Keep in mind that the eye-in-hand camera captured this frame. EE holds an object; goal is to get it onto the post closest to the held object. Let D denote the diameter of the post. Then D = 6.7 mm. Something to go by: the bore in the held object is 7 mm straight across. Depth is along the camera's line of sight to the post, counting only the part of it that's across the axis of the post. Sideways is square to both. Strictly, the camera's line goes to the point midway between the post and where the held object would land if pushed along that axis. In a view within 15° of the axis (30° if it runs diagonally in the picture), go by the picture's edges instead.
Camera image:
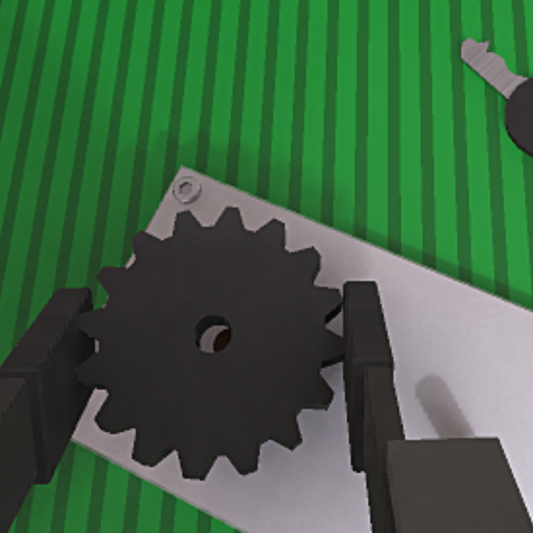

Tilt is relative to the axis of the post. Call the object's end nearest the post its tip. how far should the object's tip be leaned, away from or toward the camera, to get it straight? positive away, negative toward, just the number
-8°

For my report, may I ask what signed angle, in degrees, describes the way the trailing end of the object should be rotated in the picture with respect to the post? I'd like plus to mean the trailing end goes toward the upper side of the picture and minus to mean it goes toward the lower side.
-6°

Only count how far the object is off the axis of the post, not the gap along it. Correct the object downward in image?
No
